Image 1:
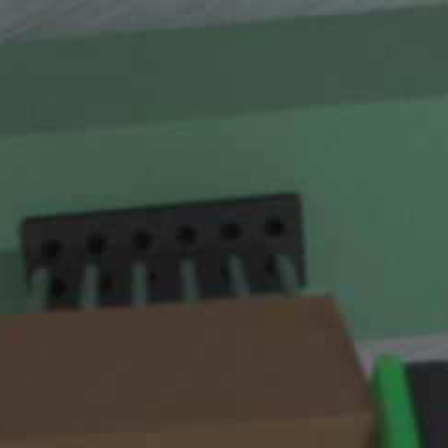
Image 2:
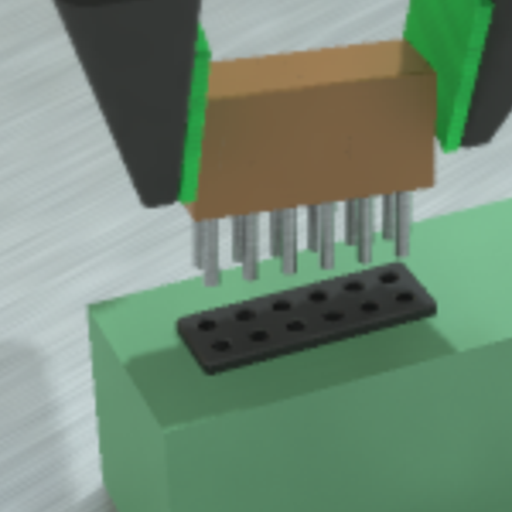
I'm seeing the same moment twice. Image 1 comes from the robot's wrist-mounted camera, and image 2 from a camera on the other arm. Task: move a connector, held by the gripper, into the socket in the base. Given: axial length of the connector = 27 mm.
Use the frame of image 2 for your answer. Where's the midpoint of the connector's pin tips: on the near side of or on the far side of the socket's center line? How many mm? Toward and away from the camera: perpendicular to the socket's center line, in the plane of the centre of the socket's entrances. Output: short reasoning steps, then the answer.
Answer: Image 2: leading end at (302, 259), socket at (307, 309)
Image 1: leading end at (163, 292), socket at (165, 259)
Let g be the gap along the axis, d the offset away from image 2's camera, and s the offset to the right in image 2
s ≈ -0.4 mm
In image 2 it looks 6.4 mm out along the axis: 0.83 g + 0.55 d = 6.4
In image 1 it looks 3.2 mm out along the axis: 0.57 g - 0.79 d + 0.22 s = 3.2
Solving: g = 7.1 mm, d = 0.9 mm
Answer: far side, 0.9 mm

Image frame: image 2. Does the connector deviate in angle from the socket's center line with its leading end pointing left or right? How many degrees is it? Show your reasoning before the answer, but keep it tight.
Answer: Leading end at (302, 259)
20 mm back along its center line: (302, 117)
If it were straight, that would be at (296, 123)
The difference has a component of 6.1 px right
At about 8.03 px/mm, that's 6.1 / 8.03 = 0.8 mm
Its rear end leans asin(0.8 / 20) = 2° that way, so its leading end points left
Answer: left, 2°

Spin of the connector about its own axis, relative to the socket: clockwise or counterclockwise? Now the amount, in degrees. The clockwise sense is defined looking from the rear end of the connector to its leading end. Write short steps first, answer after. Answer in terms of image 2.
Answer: Across its leading end, its midline runs from (206, 274) to (395, 245)
Matched to the socket, that would run from (208, 277) to (392, 242)
So it's rolled about 5° clockwise
Answer: clockwise, 5°

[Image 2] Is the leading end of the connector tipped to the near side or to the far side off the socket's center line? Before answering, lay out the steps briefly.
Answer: Leading end at (302, 259)
20 mm back along its center line: (302, 117)
If it were straight, that would be at (296, 123)
The difference has a component of 6.3 px to the far side
At about 3.91 px/mm, that's 6.3 / 3.91 = 1.6 mm
Its rear end leans asin(1.6 / 20) = 5° that way, so its leading end points to the near side
Answer: near side

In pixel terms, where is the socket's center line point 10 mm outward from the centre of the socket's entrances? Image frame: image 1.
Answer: (164, 319)

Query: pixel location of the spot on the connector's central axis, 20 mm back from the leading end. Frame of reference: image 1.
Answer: (175, 431)

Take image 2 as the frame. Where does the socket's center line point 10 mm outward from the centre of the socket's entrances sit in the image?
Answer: (304, 243)

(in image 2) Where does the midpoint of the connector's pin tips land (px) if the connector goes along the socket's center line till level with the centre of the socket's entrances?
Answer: (304, 306)

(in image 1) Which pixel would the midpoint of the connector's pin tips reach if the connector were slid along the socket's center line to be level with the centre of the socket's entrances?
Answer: (164, 252)

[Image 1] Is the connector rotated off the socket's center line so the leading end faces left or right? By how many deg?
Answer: left, 3°

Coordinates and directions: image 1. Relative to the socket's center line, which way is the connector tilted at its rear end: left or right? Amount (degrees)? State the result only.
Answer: right, 3°
